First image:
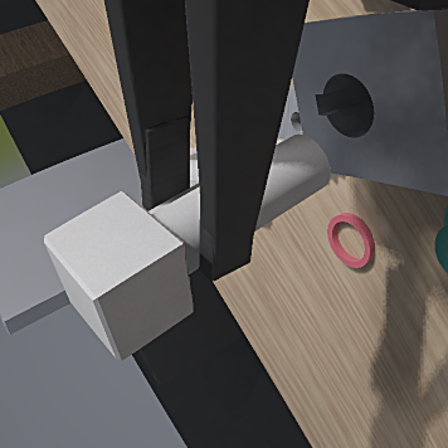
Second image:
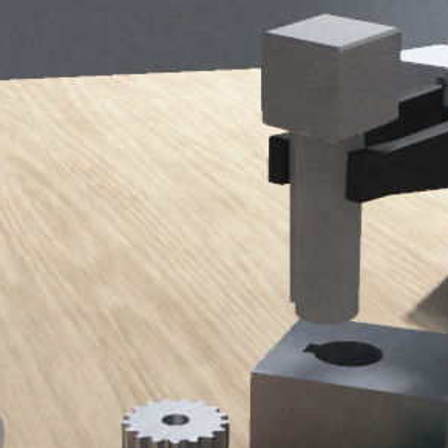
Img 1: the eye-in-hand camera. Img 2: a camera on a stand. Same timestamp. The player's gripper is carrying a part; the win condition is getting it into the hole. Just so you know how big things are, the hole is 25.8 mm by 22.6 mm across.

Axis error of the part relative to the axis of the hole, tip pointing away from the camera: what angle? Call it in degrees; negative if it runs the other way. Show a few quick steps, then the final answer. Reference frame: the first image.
If it were straight, the part would be seen about 49° from end-on
It's seen about 52° from end-on
Its tail end leans 52 - 49 = 3° further from the camera, so its tip points nearer to the camera
=> -3
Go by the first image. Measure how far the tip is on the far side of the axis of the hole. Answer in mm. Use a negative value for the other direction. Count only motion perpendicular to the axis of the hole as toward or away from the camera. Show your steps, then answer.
The first image: tip at (307, 162), hole at (347, 105)
The second image: tip at (326, 310), hole at (348, 353)
Let g be the gap along the axis, d the offset away from the first image's camera, and s the offset downward in the first image
s ≈ 12.9 mm
In the first image it looks 18.7 mm out along the axis: 0.68 g + 0.73 d - 0.04 s = 18.7
In the second image it looks 13.0 mm out along the axis: 0.93 g - 0.03 d - 0.37 s = 13.0
Solving: g = 19.4 mm, d = 8.3 mm
=> 8.3
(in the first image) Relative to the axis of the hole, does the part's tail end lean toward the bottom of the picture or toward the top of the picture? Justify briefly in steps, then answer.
Tip at (307, 162)
50 mm back along its center line: (186, 234)
If it were straight, that would be at (181, 217)
The difference has a component of 18.0 px toward the bottom of the picture
At about 3.55 px/mm, that's 18.0 / 3.55 = 5.1 mm
Its tail end leans asin(5.1 / 50) = 6° that way, so its tip points toward the top of the picture
=> down
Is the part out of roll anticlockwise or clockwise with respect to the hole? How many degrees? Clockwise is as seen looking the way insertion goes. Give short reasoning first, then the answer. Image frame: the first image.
Across its tip, its midline runs from (282, 147) to (334, 178)
Matched to the hole, that would run from (284, 158) to (333, 166)
So it's rolled about 23° clockwise
=> clockwise, 23°
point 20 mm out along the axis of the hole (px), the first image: (306, 119)
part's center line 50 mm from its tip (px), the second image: (329, 154)
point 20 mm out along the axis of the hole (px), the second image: (351, 295)
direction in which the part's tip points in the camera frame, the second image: [0.02, 0.86, 0.51]
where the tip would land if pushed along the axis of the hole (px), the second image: (324, 368)
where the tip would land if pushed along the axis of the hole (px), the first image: (345, 146)
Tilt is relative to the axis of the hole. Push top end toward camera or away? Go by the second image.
away
